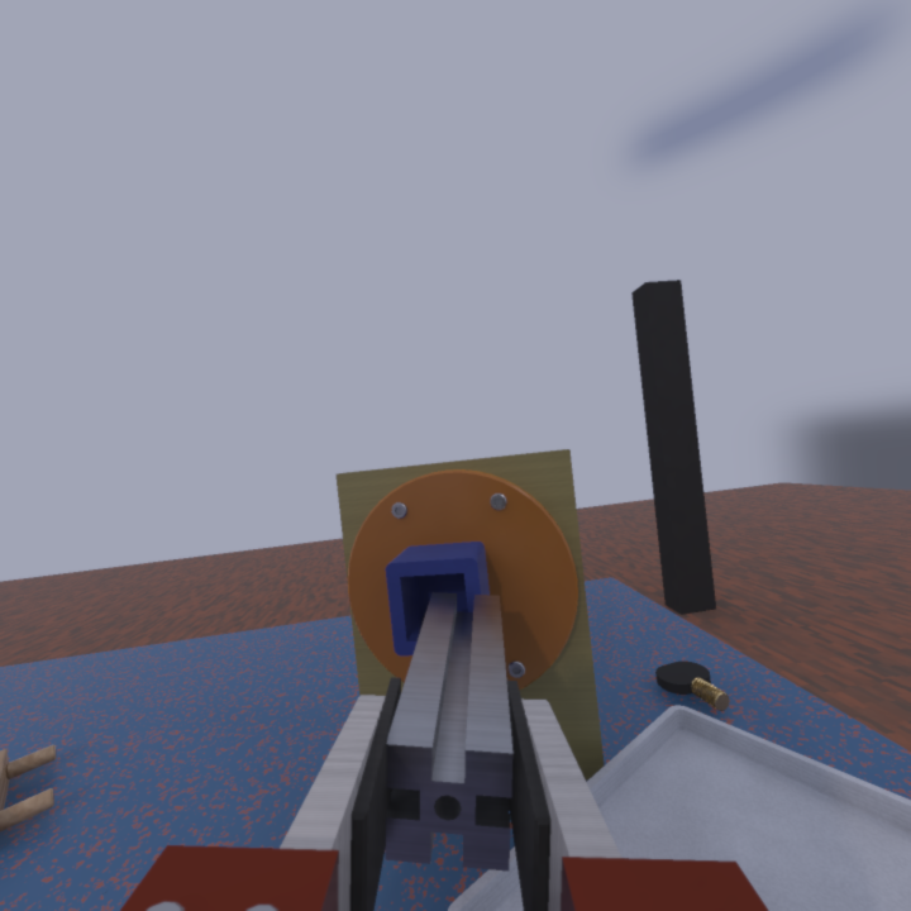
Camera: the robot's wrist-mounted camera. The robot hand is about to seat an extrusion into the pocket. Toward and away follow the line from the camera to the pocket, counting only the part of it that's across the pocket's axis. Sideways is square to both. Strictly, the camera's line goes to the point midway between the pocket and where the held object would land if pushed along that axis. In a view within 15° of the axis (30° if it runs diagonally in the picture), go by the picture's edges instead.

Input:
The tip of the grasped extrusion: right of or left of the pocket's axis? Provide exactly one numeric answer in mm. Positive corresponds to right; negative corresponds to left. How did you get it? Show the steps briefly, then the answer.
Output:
Tip at (465, 626), pocket at (435, 607)
Gap along the axis ≈ 1.6 mm
Pushed straight in, it lands at (465, 623)
Its miss has a component of 34.7 px right
Scale that way ≈ 3.3 px/mm
Offset = 34.7 / 3.3 = 10.5 mm
=> 10.5

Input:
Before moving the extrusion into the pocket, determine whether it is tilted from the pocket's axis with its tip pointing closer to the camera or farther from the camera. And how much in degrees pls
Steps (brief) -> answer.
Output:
Tip at (465, 626)
50 mm back along its center line: (451, 763)
If it were straight, that would be at (426, 745)
The difference has a component of 4.9 px farther from the camera
At about 5.23 px/mm, that's 4.9 / 5.23 = 0.9 mm
Its rear end leans asin(0.9 / 50) = 1° that way, so its tip points closer to the camera
=> closer, 1 deg

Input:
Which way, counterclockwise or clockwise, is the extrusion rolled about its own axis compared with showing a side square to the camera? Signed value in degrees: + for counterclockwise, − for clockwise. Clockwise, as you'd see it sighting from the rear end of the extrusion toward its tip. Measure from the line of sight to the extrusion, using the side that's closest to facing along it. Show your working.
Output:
Across its tip, its midline runs from (431, 624) to (498, 628)
Square to the camera, that would run from (432, 622) to (498, 630)
So it's rolled about 4° counterclockwise
=> 4

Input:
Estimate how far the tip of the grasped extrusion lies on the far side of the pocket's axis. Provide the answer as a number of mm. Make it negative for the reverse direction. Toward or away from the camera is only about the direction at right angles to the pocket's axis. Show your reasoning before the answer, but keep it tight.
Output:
Tip at (465, 626), pocket at (435, 607)
Gap along the axis ≈ 1.6 mm
Pushed straight in, it lands at (465, 623)
Its miss has a component of 0.9 px farther from the camera
Scale that way ≈ 3.16 px/mm
Offset = 0.9 / 3.16 = 0.3 mm
=> 0.3

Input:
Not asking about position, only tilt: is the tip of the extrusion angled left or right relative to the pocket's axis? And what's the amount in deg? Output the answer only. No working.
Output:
left, 6 deg

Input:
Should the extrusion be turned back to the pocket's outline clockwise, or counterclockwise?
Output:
counterclockwise

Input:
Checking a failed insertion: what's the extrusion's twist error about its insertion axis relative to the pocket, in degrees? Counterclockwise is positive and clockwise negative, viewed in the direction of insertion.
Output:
-8°

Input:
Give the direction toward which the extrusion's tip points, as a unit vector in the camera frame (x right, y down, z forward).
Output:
[0.07, -0.08, 0.99]
